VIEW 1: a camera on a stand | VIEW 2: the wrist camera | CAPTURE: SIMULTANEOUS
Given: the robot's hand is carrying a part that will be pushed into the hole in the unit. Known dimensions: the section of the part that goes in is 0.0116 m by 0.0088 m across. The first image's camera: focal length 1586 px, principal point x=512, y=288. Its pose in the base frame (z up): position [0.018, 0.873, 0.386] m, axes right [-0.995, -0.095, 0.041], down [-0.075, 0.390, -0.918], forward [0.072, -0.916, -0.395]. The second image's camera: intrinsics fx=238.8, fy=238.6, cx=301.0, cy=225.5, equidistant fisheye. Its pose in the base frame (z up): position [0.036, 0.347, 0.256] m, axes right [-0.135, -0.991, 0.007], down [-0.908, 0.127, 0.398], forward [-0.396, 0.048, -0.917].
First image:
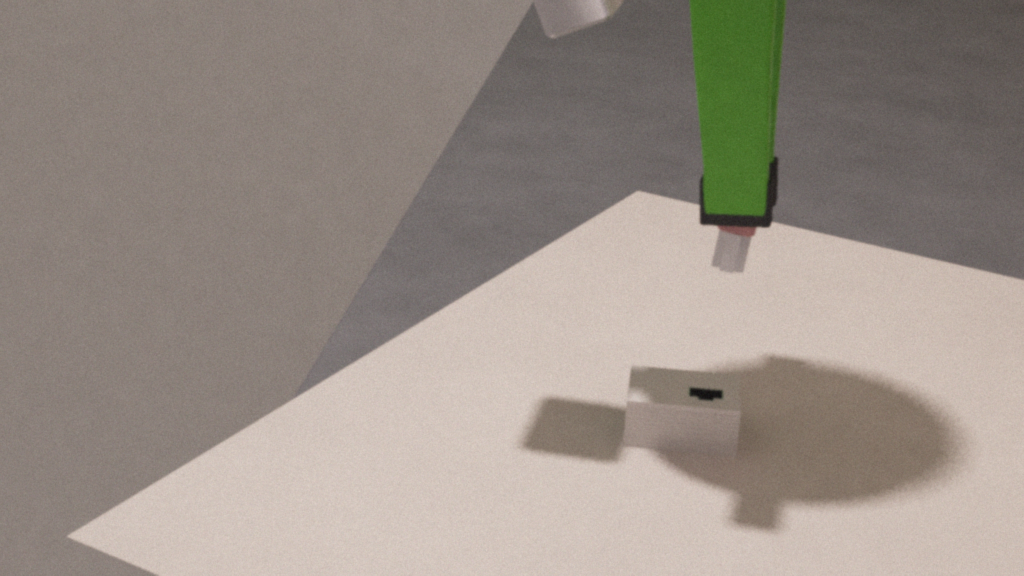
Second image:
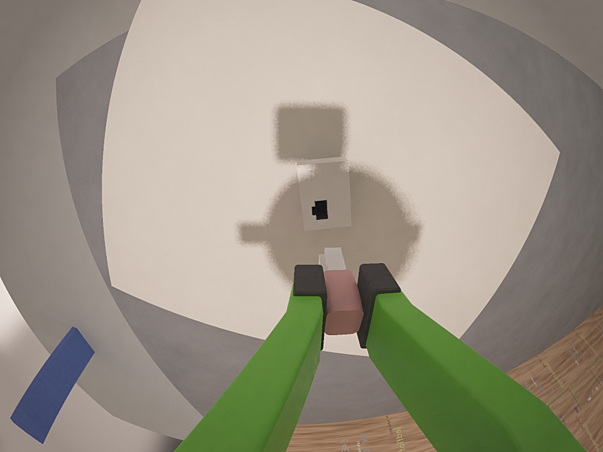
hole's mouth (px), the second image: x=321, y=210
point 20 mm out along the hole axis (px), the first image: x=710, y=344
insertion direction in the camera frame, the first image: [-0.04, 0.92, 0.40]
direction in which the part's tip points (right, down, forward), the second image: [-0.02, -0.50, 0.87]
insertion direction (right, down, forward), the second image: [-0.01, -0.40, 0.92]
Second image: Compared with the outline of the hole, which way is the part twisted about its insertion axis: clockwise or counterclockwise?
It's twisted clockwise.
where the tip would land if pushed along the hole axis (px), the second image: x=321, y=215
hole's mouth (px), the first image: x=706, y=393
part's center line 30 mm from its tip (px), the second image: x=341, y=313
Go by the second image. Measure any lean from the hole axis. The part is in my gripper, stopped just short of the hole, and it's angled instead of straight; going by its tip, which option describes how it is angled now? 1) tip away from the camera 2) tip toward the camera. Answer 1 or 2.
2
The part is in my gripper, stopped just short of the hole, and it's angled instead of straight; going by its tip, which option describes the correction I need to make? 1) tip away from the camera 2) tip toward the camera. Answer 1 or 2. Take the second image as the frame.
1
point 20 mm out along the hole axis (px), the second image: x=324, y=222
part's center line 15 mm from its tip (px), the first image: x=736, y=228
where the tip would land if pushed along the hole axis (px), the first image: x=714, y=394
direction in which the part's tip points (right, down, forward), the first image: [-0.15, 0.90, 0.41]
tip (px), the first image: x=727, y=266
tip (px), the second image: x=331, y=258
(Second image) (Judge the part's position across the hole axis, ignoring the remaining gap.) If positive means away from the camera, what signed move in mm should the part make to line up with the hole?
-3 mm
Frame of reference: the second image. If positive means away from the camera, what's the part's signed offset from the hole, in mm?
+3 mm
